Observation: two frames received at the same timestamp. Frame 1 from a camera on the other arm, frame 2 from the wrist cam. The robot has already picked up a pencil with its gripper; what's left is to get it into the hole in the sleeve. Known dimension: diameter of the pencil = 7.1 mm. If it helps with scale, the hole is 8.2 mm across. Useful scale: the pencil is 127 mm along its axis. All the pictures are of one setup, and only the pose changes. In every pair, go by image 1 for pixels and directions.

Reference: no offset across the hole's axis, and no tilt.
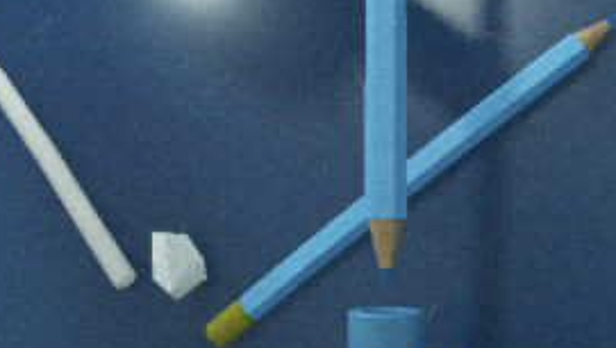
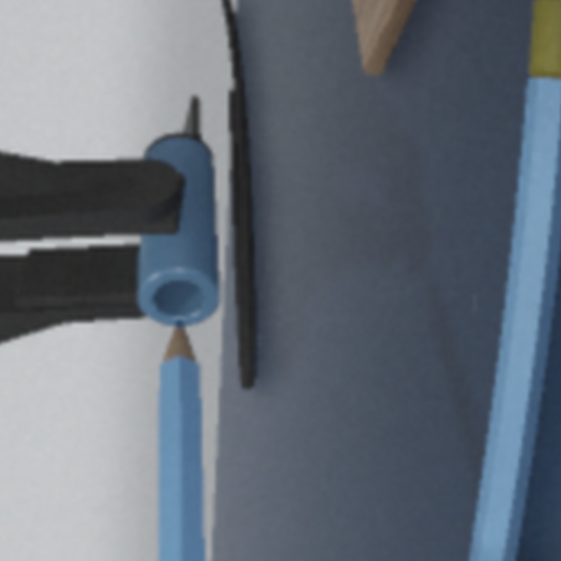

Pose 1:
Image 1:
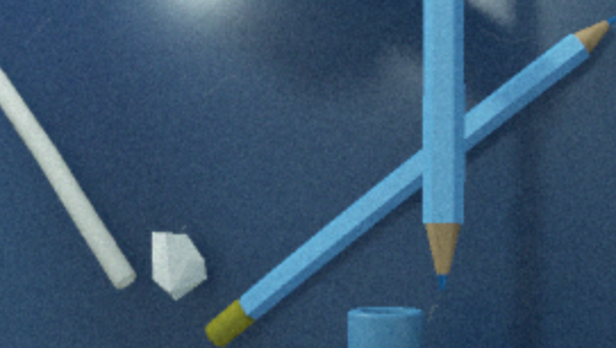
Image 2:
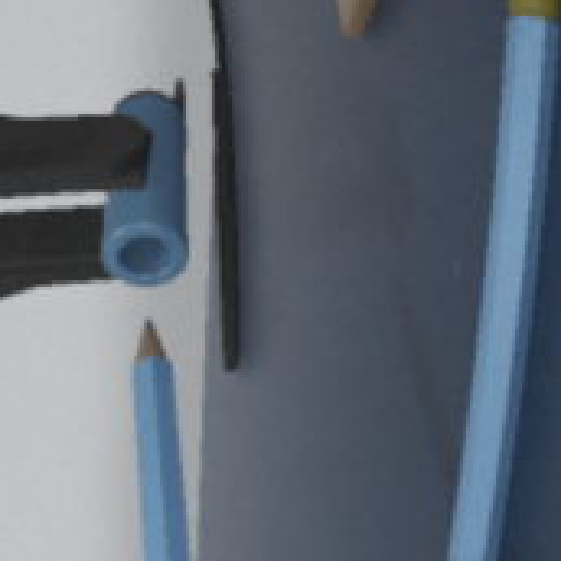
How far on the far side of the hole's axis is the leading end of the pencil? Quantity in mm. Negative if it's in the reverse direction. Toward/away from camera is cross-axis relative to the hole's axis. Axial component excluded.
-0.6
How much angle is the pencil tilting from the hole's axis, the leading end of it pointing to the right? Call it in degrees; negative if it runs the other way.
-1
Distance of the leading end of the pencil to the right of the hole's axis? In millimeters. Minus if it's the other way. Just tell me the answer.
9.6
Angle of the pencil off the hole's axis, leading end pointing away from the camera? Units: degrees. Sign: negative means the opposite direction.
-3
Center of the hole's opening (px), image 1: [385, 310]
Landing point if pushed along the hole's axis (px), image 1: [442, 311]
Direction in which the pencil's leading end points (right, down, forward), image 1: [-0.01, 1.00, 0.04]

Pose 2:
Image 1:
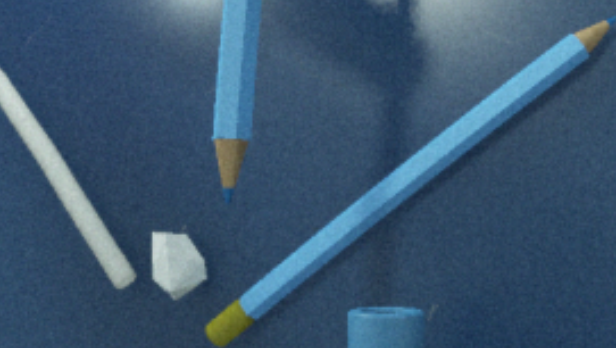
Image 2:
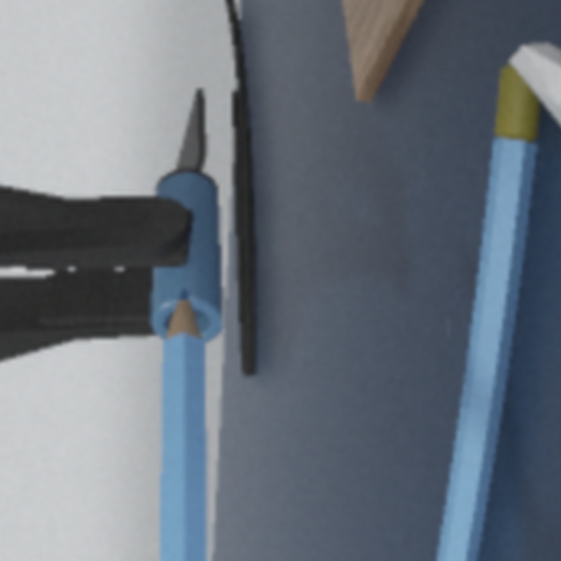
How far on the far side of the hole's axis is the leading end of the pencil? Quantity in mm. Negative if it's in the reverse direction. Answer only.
5.3
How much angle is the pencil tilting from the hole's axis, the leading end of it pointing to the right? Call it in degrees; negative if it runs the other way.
-3
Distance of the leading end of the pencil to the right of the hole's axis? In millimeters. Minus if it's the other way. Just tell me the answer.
-27.4
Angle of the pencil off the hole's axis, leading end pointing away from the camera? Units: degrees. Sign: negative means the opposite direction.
1
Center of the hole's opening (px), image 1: [385, 310]
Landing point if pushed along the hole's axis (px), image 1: [229, 309]
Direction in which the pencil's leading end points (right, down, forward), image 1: [-0.06, 0.99, 0.11]
